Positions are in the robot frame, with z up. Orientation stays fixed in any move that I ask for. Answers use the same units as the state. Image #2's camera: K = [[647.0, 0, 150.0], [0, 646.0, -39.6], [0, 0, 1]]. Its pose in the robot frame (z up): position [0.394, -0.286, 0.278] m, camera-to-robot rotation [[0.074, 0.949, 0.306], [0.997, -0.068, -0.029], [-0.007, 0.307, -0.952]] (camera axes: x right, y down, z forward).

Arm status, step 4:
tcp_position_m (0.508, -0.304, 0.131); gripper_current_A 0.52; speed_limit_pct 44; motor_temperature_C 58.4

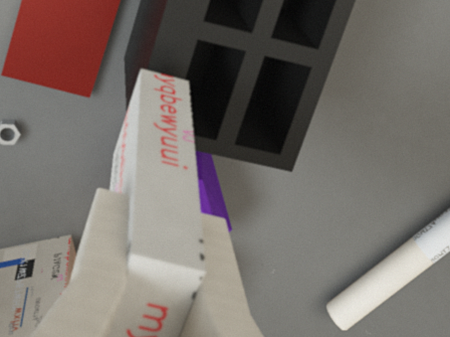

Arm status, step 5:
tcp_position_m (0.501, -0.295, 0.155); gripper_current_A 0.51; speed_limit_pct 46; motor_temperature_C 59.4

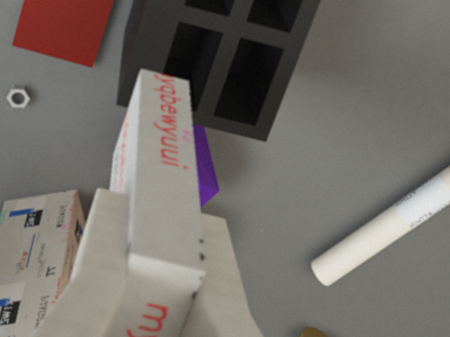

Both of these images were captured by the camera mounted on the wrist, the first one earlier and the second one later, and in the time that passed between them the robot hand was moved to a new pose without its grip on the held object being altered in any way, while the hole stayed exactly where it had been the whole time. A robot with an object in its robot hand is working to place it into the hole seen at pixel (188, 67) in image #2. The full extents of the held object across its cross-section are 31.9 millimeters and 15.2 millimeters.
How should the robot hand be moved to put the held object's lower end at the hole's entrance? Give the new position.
(0.502, -0.282, 0.121)
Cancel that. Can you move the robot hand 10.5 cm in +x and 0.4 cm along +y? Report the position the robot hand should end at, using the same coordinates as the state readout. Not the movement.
(0.606, -0.291, 0.155)
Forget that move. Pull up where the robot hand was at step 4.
(0.508, -0.304, 0.131)
